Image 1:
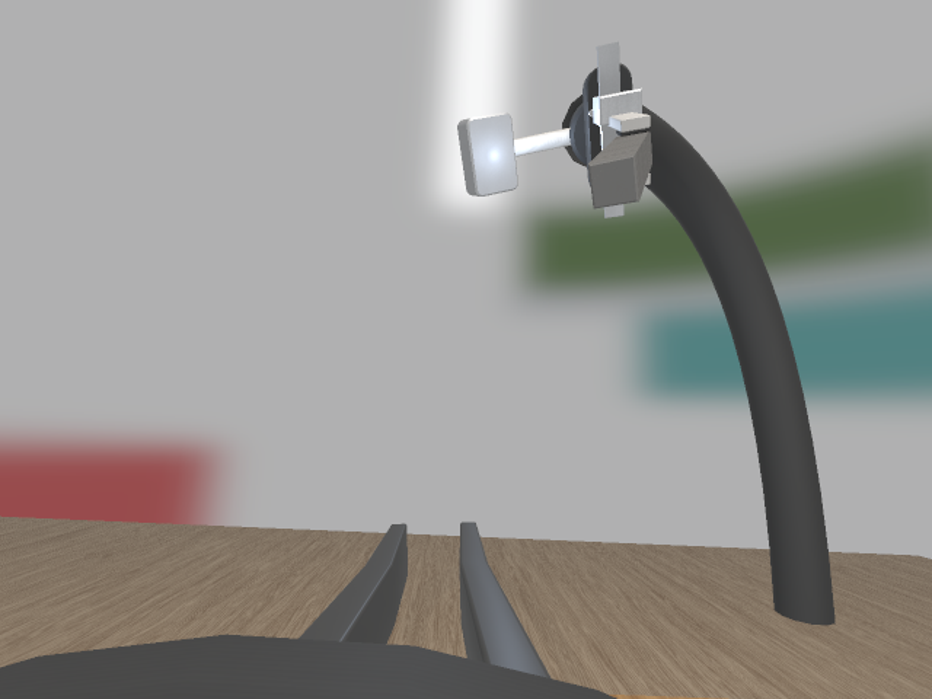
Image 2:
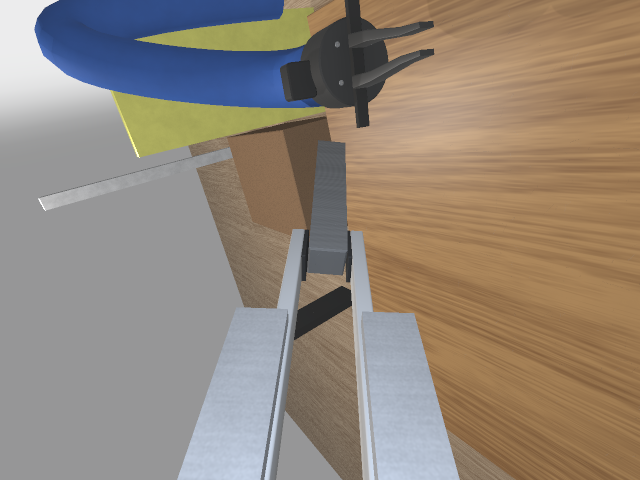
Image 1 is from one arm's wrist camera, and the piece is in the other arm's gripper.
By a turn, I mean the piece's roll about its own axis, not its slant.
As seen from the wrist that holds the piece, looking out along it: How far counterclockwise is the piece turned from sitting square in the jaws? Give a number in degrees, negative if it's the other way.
-4
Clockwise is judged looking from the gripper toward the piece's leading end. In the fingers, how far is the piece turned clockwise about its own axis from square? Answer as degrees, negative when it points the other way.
+4
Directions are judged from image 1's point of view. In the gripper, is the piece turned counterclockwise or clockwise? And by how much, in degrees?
counterclockwise, 4°
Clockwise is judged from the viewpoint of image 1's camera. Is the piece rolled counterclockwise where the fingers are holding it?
yes
